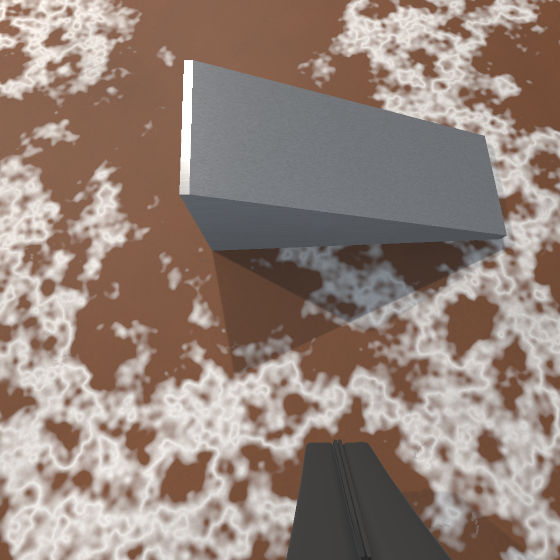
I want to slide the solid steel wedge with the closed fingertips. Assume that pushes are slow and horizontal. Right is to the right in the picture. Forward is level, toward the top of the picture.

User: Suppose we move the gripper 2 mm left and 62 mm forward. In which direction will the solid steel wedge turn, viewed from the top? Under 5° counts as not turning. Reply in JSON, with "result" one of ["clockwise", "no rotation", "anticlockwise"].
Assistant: {"result": "no rotation"}

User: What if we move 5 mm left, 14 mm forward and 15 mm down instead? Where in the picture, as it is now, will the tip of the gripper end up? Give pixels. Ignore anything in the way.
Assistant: (306, 391)

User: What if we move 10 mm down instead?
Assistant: (330, 452)
